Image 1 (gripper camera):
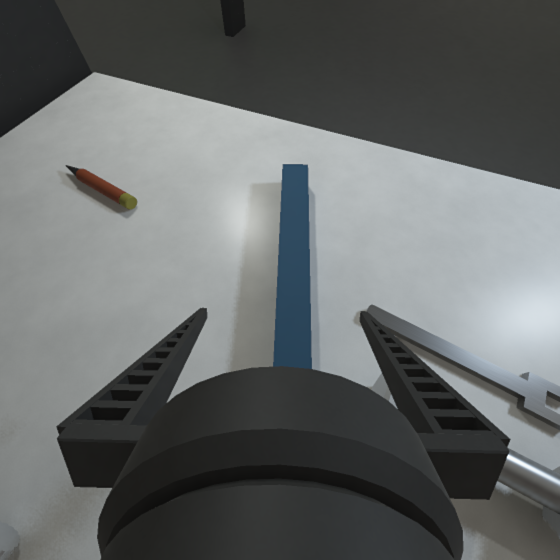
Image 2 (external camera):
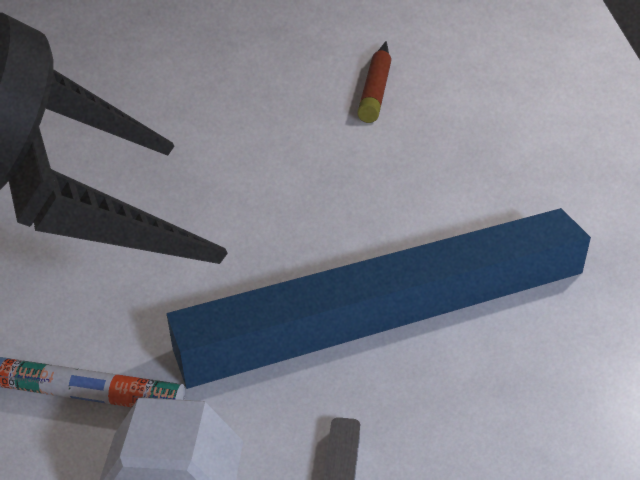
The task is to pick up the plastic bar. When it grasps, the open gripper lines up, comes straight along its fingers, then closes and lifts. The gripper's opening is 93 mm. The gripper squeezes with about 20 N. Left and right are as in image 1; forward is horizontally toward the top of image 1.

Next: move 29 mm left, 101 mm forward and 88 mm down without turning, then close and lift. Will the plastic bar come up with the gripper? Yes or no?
No

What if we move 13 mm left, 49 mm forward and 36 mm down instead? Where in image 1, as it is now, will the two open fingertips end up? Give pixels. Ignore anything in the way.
(208, 273) and (324, 276)

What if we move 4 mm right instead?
(213, 312) and (366, 316)

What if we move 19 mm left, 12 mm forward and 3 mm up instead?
(178, 293) and (328, 296)

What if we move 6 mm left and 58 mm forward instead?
(209, 237) and (340, 239)
